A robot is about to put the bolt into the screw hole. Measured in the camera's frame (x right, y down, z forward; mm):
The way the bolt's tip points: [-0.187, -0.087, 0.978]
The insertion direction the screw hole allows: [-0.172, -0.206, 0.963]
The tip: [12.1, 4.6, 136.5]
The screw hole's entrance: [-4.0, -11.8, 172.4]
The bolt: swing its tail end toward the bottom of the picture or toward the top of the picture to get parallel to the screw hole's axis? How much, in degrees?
6.9° down
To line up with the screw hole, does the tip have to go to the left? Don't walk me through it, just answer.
yes
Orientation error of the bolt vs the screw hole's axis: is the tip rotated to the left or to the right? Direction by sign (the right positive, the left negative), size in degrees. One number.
-1.0
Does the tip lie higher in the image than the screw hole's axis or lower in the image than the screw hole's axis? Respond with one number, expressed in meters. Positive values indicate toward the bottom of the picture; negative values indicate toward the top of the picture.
0.009
